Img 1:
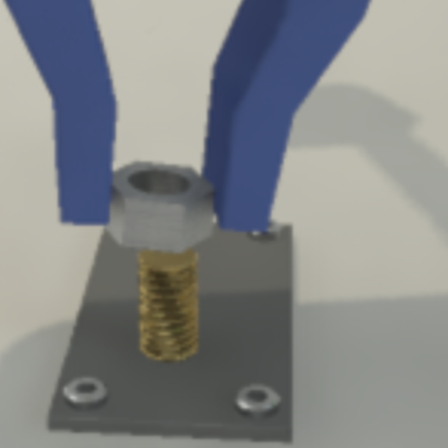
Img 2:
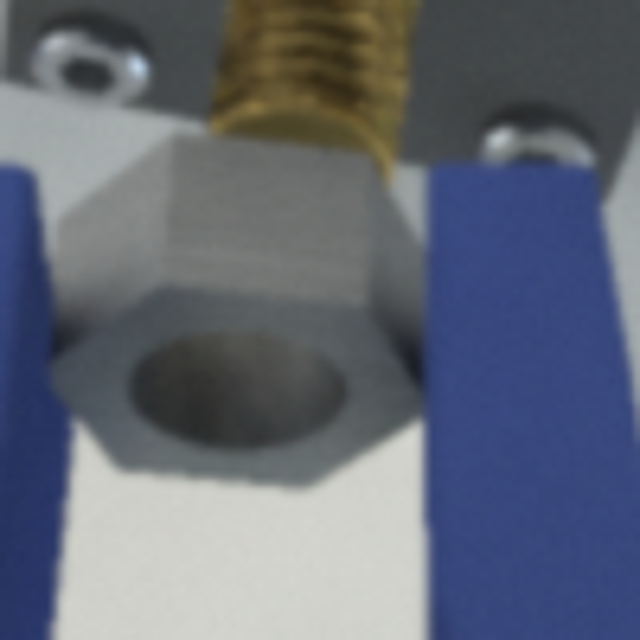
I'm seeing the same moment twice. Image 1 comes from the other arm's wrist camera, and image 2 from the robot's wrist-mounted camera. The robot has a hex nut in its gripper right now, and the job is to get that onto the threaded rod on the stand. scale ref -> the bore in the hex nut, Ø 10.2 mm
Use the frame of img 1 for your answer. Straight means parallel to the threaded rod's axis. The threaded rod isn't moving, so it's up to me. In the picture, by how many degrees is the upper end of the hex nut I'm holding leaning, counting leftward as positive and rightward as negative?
-5.9°

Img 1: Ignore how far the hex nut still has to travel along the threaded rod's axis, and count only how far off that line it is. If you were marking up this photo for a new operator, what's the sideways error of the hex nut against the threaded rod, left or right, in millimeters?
Left, 2 mm

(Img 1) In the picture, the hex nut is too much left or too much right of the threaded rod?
Too much left
